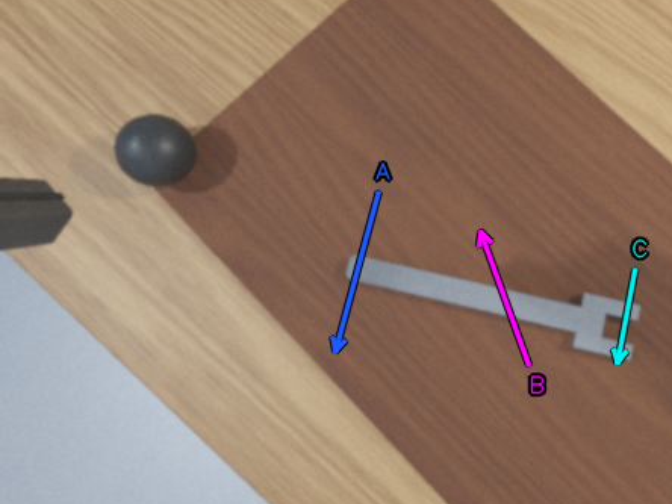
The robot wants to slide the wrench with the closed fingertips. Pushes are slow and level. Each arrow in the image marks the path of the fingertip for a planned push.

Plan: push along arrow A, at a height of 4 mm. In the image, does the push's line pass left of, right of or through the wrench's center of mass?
Left of it

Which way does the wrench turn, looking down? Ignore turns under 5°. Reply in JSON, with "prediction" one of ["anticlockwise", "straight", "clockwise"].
{"prediction": "anticlockwise"}
